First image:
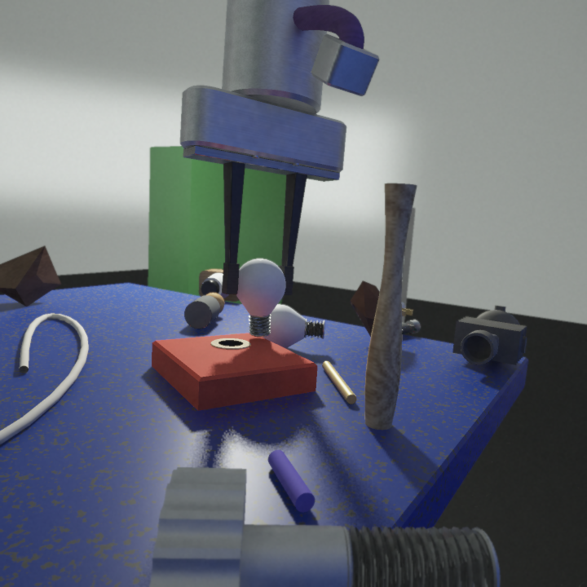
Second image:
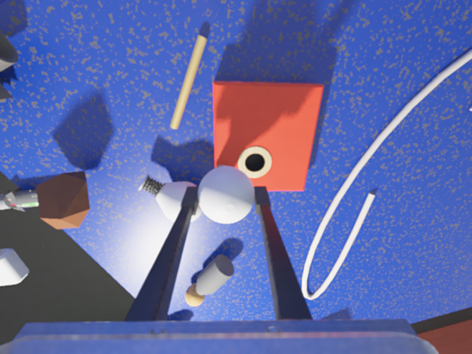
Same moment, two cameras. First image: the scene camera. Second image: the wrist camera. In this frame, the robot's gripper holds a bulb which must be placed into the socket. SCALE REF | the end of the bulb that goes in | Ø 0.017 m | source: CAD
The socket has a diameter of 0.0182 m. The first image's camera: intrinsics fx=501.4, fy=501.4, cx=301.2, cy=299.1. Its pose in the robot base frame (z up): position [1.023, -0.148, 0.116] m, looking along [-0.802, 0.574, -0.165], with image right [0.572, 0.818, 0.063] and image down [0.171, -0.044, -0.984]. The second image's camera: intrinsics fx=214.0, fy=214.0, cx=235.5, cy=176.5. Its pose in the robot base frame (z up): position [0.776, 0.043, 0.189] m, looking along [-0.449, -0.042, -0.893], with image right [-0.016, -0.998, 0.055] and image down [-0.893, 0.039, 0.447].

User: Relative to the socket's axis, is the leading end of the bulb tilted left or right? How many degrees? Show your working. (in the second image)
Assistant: Leading end at (221,174)
50 mm back along its center line: (228,201)
If it were straight, that would be at (221,207)
The difference has a component of 8.1 px right
At about 1.55 px/mm, that's 8.1 / 1.55 = 5.2 mm
Its back end leans asin(5.2 / 50) = 6° that way, so its leading end points left
Answer: Left, 6°

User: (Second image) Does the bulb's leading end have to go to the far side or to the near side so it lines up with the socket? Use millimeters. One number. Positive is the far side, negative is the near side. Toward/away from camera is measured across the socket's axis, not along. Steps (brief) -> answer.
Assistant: The second image: leading end at (221,174), socket at (254,162)
The first image: leading end at (259,333), socket at (230,343)
Let g be the gap along the axis, d the offset away from the second image's camera, and s the offset to the right in the second image
s ≈ -29.8 mm
In the second image it looks -0.4 mm out along the axis: 0.41 g + 0.89 d + 0.18 s = -0.4
In the first image it looks 8.0 mm out along the axis: 0.97 g + 0.21 d - 0.15 s = 8.0
Solving: g = 2.7 mm, d = 4.3 mm
Answer: -4.3

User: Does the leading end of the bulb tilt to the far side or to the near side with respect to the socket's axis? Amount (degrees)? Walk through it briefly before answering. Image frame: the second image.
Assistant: Leading end at (221,174)
50 mm back along its center line: (228,201)
If it were straight, that would be at (221,207)
The difference has a component of 4.3 px to the near side
At about 1.3 px/mm, that's 4.3 / 1.3 = 3.3 mm
Its back end leans asin(3.3 / 50) = 4° that way, so its leading end points to the far side
Answer: Far side, 4°

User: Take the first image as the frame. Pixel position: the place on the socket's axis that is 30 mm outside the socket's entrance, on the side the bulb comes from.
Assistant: (232,302)

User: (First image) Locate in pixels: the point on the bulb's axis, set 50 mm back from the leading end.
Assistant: (260,270)

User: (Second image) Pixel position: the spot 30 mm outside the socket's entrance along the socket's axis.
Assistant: (260,178)

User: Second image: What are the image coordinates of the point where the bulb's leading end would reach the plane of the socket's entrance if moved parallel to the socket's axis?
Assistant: (221,172)

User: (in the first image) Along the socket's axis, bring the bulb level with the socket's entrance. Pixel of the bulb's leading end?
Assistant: (259,337)

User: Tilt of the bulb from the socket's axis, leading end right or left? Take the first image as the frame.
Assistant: Right

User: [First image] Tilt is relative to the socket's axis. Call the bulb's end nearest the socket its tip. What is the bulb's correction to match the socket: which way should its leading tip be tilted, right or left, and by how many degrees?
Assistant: Left, 3 degrees
